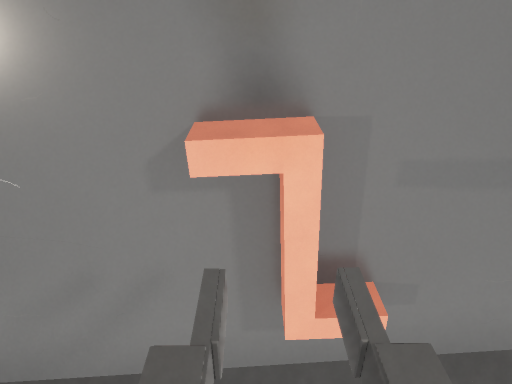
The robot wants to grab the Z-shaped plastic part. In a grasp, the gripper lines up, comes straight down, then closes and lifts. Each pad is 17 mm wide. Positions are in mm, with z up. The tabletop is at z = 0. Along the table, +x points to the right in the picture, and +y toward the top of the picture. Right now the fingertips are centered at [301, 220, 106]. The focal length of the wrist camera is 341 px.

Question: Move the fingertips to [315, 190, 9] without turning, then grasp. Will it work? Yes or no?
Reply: Yes
